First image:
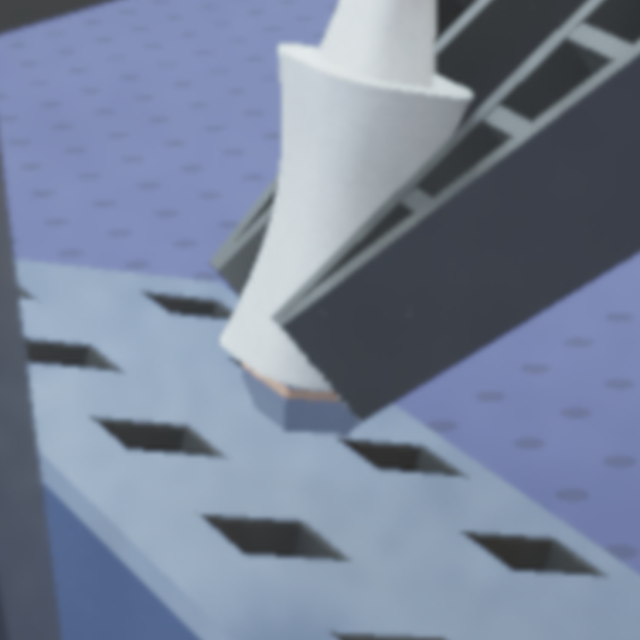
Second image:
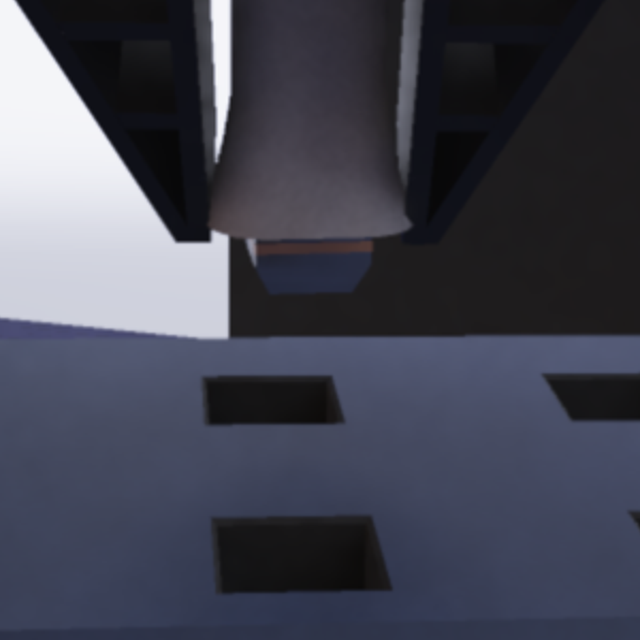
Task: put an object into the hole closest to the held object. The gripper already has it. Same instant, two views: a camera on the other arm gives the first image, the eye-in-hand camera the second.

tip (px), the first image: [301, 421]
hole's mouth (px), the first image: [274, 537]
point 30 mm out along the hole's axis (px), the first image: [334, 259]
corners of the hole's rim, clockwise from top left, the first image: [201, 514], [301, 521], [348, 560], [245, 554]
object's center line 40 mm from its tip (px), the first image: [381, 41]
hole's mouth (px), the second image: [270, 399]
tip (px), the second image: [306, 281]
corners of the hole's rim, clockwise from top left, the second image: [205, 377], [327, 376], [340, 422], [209, 423]
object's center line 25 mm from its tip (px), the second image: [308, 8]
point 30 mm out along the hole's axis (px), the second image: [277, 82]
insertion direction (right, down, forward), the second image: [-0.03, 0.98, 0.18]
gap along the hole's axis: 11.9 mm
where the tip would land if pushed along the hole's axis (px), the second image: [303, 405]
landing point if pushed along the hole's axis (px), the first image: [278, 528]
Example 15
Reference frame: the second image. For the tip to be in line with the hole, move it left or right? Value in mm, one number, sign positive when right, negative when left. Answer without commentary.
-3.0
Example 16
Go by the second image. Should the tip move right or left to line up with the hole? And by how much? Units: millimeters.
left, 3.0 mm
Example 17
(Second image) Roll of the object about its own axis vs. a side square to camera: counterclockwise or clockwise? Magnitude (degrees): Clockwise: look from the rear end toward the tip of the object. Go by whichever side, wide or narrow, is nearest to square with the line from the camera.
counterclockwise, 7°
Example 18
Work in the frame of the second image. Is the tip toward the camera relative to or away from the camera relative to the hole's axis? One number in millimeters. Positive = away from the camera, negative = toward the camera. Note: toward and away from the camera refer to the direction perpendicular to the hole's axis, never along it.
-1.5
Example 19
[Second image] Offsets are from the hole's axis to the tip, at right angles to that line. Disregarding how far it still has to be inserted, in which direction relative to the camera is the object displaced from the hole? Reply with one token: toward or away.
toward
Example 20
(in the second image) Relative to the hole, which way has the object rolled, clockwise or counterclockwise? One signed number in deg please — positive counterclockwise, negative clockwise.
+2
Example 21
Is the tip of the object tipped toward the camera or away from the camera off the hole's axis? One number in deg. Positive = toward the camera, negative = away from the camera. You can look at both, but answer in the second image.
+1
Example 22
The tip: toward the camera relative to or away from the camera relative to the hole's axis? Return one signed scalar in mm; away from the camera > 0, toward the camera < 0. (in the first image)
+3.3
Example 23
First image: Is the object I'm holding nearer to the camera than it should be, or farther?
It's farther than it should be.
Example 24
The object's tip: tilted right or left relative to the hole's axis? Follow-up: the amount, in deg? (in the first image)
0°
